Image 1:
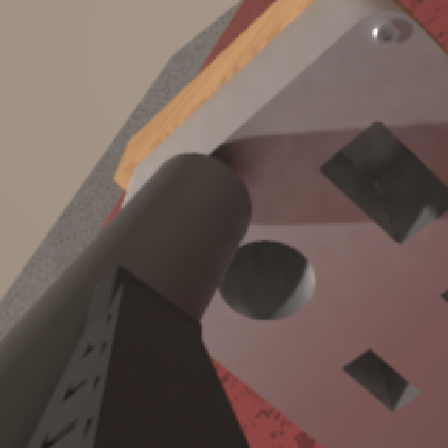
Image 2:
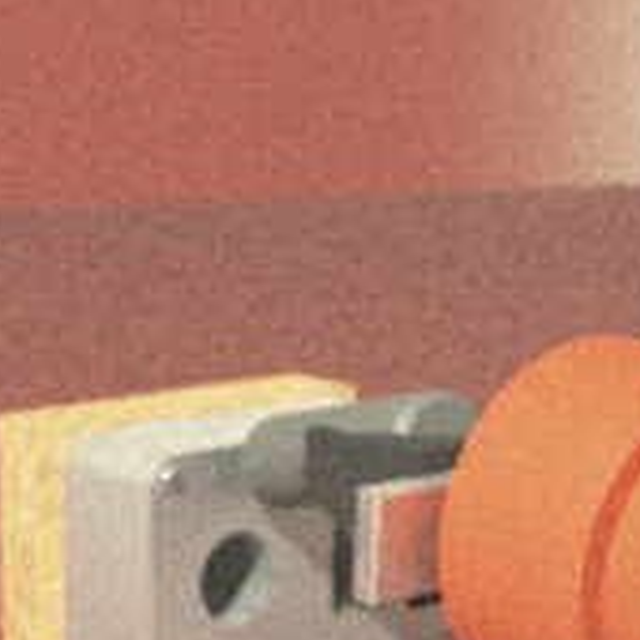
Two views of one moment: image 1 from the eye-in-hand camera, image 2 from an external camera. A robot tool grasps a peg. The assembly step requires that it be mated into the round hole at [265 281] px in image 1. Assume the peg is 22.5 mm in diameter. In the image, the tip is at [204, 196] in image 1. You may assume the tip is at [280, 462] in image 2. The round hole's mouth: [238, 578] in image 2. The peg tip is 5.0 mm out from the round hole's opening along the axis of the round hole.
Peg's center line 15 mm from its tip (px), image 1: [176, 236]
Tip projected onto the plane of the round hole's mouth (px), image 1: [205, 184]
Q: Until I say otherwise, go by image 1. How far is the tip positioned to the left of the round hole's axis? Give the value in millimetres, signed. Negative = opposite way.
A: 14.0
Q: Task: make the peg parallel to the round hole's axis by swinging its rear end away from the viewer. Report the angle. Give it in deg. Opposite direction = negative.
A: 1
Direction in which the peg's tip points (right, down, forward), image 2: [-0.31, 0.02, 0.95]
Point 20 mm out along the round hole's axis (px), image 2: [292, 594]
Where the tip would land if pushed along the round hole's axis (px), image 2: [266, 459]
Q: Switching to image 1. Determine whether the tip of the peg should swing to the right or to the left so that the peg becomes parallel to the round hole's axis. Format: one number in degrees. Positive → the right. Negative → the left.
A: -17
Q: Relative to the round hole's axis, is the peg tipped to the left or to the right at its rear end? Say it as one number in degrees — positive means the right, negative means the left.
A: -17
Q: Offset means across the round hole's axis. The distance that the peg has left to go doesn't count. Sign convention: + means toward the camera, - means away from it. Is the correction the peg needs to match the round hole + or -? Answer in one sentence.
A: The correction is -.
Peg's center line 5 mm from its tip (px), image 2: [289, 461]
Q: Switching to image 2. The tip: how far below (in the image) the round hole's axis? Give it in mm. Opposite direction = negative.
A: -29.1
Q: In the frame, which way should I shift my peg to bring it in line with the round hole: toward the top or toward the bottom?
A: bottom
